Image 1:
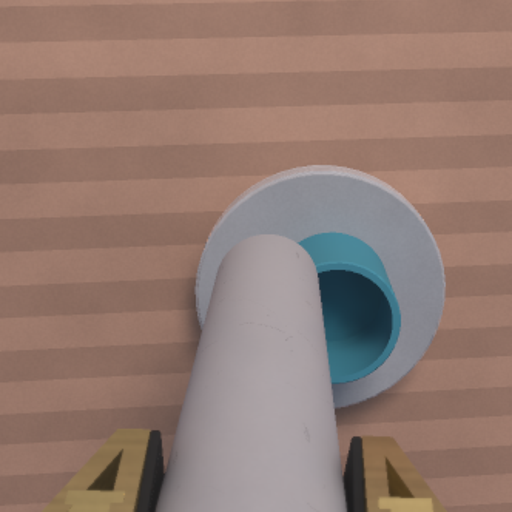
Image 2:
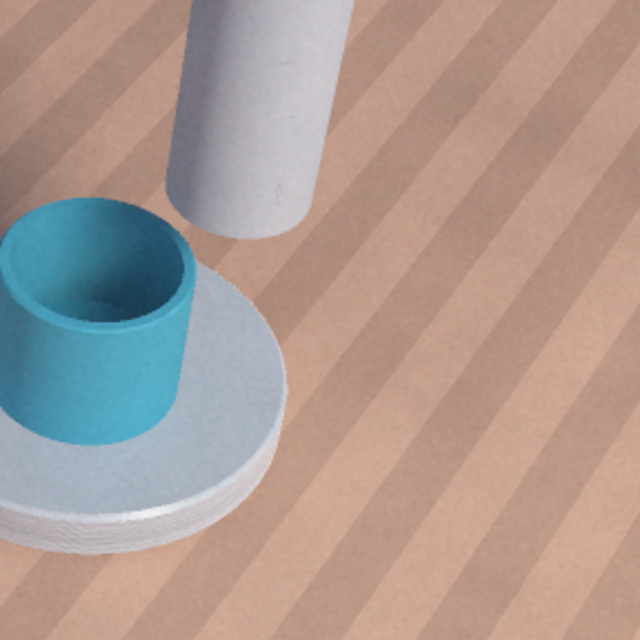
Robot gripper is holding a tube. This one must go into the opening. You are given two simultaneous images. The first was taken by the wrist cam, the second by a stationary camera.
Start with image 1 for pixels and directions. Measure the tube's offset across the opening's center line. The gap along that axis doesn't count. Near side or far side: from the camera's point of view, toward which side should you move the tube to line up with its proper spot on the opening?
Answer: Far side
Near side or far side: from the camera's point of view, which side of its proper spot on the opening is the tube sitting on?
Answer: Near side
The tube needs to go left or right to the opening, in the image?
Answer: Right
